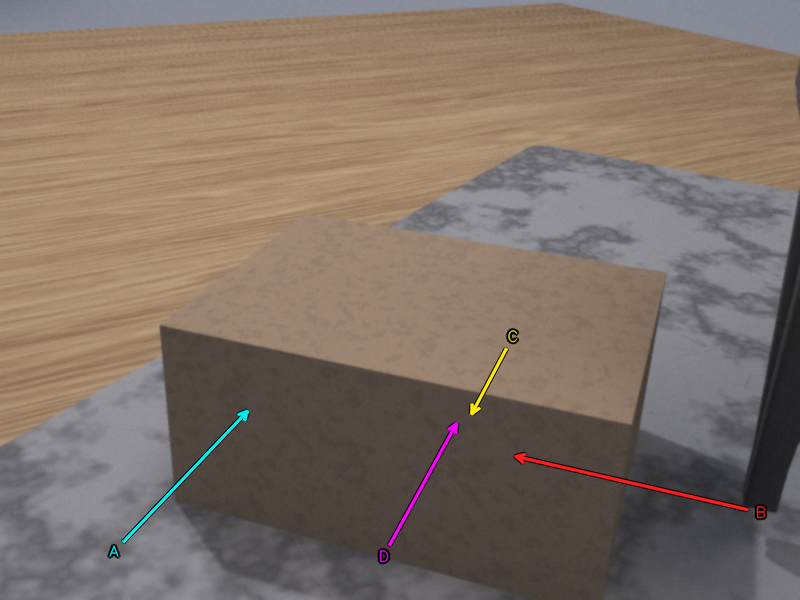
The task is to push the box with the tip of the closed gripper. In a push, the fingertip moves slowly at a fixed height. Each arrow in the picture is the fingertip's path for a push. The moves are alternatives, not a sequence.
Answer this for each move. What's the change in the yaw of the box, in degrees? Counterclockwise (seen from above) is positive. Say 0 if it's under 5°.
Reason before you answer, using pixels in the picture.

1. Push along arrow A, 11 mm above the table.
Center of mass: (428, 383)
Path: (123, 541) to (247, 411)
Looking along the push, its line passes 64 mm left of the center of mass.
Pushing on the left turns it clockwise.
Answer: -29

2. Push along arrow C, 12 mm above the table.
Center of mass: (428, 383)
Path: (506, 349) to (471, 413)
Looking along the push, its line passes 11 mm left of the center of mass.
Pushing on the left turns it clockwise.
Answer: -9
